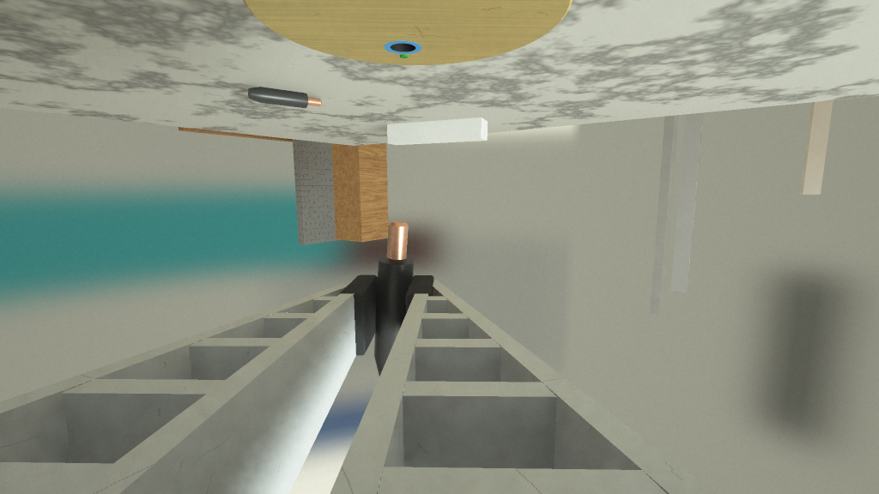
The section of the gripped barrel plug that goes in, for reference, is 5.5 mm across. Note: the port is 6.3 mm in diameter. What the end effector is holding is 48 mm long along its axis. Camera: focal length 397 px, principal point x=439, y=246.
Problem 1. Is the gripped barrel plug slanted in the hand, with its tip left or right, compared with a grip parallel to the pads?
right
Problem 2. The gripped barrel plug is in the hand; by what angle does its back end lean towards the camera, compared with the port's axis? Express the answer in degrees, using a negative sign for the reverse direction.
-5.4
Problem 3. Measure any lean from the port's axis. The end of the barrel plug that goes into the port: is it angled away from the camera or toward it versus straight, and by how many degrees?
Toward the camera, 5.4°
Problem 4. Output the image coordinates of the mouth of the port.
x=403, y=47
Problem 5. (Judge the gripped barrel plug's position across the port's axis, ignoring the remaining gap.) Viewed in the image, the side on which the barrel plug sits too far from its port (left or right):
Left
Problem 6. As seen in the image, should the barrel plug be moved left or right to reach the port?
Right
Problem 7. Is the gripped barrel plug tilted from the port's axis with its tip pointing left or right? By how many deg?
4.4° right
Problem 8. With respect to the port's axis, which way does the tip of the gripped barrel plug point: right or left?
right
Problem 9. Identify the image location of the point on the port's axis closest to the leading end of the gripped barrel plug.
x=406, y=224
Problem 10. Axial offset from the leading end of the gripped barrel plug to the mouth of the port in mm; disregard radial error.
43.2 mm
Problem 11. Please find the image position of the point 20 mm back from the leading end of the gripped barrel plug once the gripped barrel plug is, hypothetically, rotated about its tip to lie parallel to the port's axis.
x=399, y=291
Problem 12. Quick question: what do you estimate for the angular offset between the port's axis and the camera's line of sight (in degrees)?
71.9
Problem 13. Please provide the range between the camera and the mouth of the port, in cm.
10.9 cm
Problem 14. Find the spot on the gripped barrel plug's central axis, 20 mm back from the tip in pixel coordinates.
x=394, y=289
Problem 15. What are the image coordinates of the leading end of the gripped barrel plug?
x=398, y=221
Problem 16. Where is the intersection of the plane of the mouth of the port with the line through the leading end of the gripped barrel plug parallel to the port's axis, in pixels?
x=395, y=56
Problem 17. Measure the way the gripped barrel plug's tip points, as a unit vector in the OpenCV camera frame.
[0.08, -0.97, -0.23]
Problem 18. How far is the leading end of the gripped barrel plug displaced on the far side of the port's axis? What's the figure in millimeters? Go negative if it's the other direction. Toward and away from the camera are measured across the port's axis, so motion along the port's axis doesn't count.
7.2
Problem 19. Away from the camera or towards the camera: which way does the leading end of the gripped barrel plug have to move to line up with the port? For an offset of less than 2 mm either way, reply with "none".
towards
